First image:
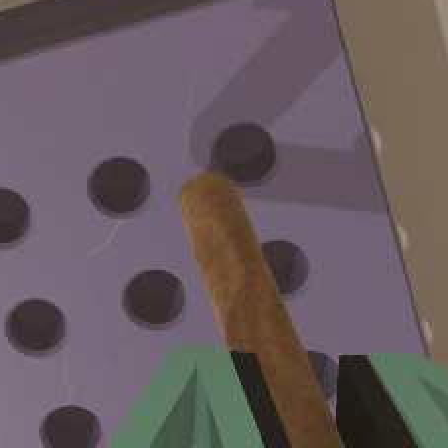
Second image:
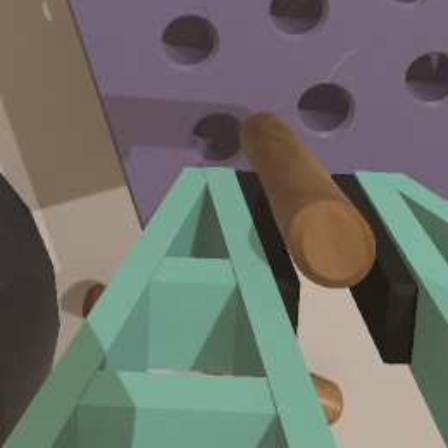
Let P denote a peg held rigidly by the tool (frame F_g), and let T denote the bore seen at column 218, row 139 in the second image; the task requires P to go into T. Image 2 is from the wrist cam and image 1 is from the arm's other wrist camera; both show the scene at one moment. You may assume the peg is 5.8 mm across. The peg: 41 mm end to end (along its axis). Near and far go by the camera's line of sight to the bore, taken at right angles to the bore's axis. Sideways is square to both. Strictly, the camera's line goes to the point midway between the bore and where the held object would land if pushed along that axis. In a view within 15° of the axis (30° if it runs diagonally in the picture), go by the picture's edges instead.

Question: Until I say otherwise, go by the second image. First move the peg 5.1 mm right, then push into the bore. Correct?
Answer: Not yet. That move goes the wrong way. Tilt the peg's rear end 22° away from the camera, pivoting on its tip. Move the peg 5.1 mm left. Then push it straight in.
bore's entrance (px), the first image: (246, 154)
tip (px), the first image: (204, 189)
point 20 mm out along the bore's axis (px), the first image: (290, 249)
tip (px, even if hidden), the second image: (265, 136)
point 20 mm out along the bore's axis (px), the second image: (264, 252)
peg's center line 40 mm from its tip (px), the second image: (330, 241)
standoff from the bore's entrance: 3.3 mm
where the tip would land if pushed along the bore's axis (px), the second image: (257, 121)
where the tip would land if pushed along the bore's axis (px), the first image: (199, 175)
